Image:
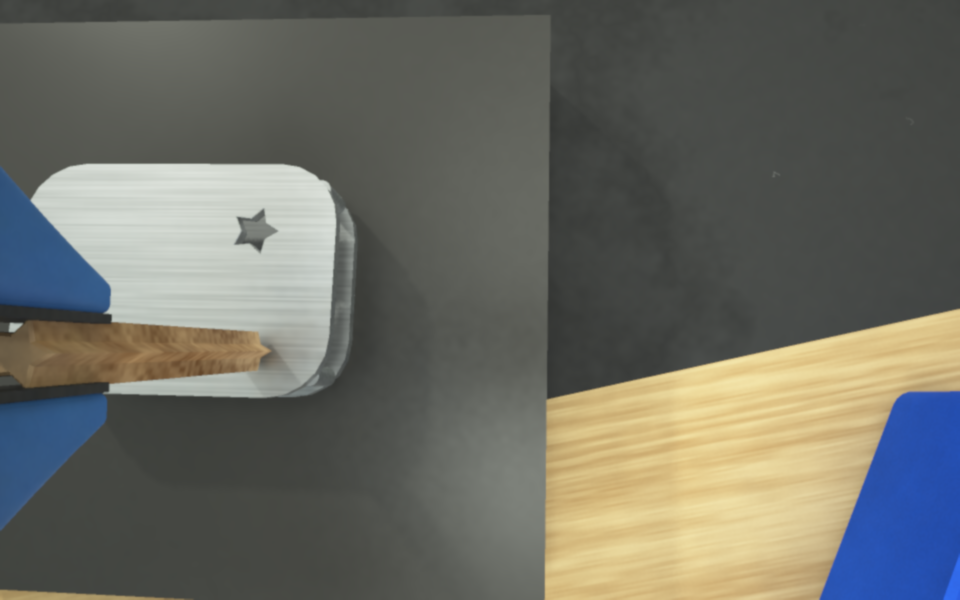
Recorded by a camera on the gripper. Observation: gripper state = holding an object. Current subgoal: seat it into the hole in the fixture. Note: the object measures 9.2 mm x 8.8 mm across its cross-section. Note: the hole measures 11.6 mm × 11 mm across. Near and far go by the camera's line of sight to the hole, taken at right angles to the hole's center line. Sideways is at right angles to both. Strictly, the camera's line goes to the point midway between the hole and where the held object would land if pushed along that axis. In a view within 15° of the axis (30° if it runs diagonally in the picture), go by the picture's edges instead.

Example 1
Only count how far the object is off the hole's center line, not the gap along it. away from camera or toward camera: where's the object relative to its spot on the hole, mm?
toward camera, 12.4 mm
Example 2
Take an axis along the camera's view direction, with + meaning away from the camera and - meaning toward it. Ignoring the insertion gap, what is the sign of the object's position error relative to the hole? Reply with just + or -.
-
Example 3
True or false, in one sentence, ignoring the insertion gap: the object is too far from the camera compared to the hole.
False, it is not too far from the camera.
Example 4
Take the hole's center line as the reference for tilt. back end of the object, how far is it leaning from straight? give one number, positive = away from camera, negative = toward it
-3°
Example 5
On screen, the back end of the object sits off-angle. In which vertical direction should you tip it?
Up
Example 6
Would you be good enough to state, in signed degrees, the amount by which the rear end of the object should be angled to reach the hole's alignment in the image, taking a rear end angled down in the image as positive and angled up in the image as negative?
-3°
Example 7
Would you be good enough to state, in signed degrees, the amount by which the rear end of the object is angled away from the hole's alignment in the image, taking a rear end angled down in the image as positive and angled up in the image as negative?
+3°
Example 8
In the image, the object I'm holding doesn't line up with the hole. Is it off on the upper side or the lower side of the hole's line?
lower
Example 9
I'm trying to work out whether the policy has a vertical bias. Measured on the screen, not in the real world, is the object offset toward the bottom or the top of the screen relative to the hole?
Bottom
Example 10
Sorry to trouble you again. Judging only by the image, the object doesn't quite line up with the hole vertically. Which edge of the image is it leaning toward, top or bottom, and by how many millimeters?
Bottom, 27.4 mm
